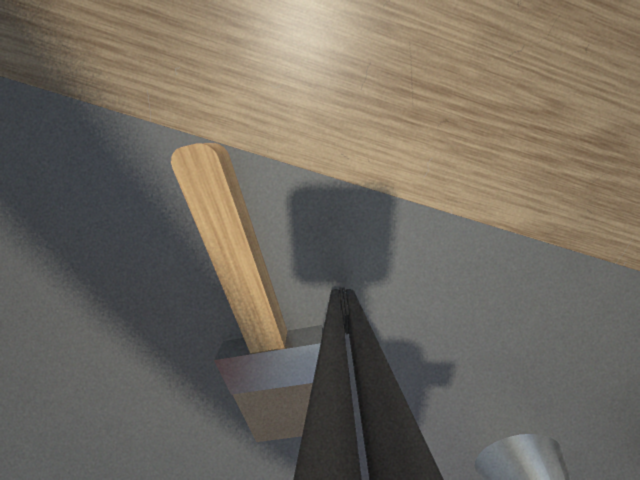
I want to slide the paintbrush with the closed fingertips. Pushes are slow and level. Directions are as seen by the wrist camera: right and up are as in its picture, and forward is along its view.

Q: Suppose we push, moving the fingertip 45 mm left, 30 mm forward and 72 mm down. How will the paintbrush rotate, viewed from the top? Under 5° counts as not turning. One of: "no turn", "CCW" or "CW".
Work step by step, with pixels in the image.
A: The push goes from [342, 296] to [263, 403].
In the image, it goes mostly down.
The center of mass is at [272, 349].
The push's line passes right of the center of mass.
Pushing down, right of the center of mass, turns it clockwise.
Answer: CW

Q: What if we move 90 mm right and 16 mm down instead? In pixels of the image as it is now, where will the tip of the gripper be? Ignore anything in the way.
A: [525, 329]
